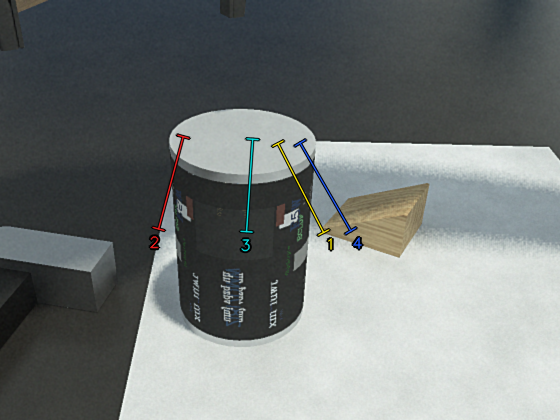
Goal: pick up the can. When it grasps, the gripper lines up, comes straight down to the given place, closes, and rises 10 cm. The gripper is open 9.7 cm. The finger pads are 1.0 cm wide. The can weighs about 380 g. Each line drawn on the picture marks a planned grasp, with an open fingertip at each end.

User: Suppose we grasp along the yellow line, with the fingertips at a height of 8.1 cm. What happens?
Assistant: It slips out as the fingers close.
